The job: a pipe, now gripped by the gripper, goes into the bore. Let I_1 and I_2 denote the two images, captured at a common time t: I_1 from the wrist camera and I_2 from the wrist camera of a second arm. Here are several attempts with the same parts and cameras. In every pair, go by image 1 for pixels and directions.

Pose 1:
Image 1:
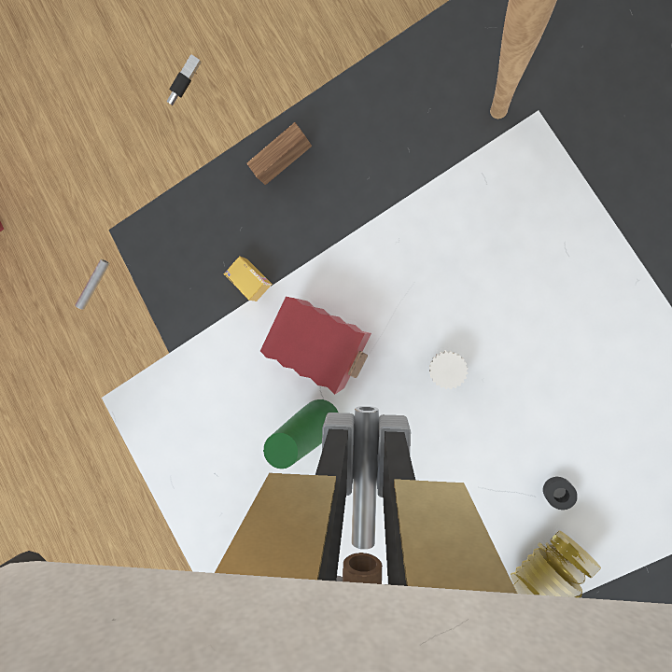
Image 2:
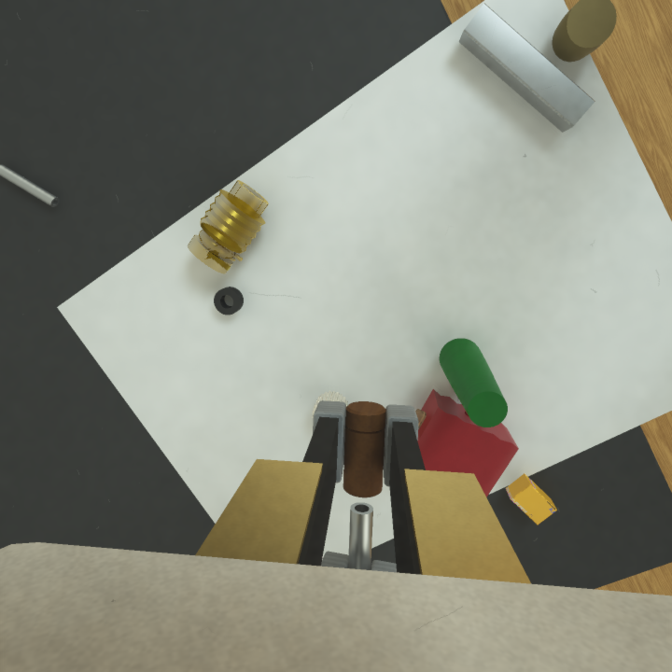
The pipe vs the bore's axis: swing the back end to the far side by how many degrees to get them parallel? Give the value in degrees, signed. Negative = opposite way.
0
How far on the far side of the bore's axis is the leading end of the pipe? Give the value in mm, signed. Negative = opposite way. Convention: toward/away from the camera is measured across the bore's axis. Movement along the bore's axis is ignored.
0.0
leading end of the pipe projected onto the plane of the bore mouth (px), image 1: [362, 563]

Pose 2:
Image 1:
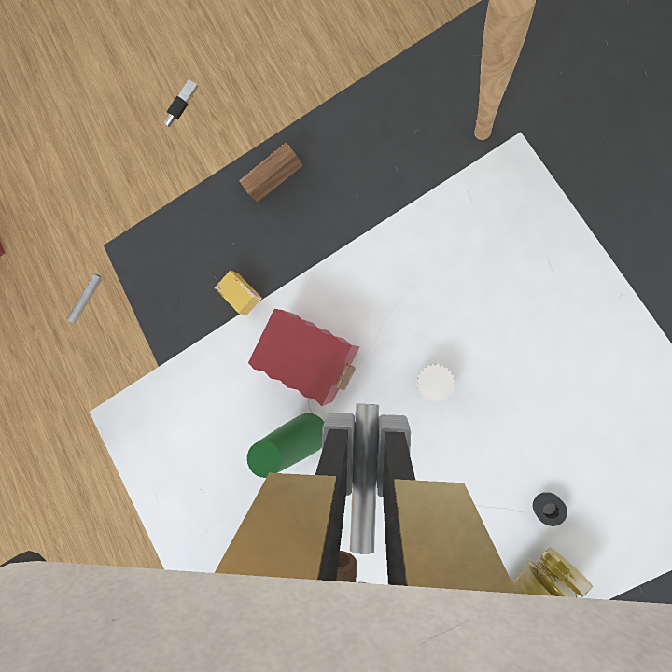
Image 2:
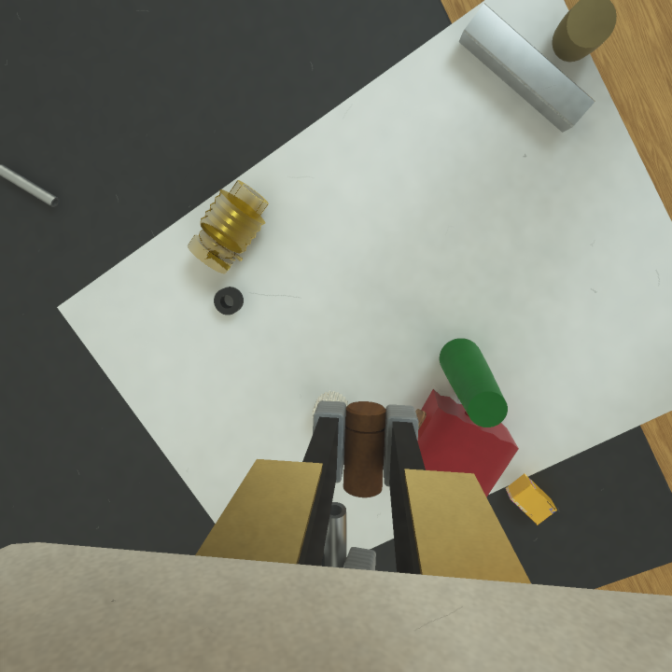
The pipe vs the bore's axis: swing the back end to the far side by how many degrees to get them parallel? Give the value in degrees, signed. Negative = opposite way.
-12
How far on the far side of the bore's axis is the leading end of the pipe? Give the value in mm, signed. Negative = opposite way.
-6.1
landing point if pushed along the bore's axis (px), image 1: [361, 570]
